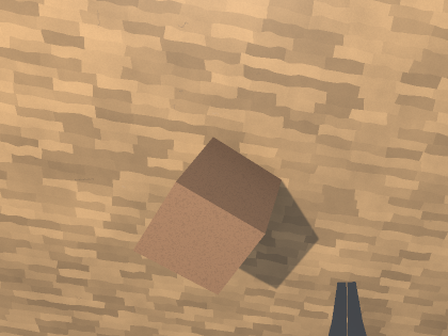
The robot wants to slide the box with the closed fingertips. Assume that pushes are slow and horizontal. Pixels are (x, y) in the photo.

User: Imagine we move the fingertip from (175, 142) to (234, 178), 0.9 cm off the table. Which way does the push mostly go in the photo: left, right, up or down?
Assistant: right

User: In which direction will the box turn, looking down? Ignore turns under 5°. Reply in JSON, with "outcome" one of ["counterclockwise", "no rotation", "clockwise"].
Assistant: {"outcome": "clockwise"}
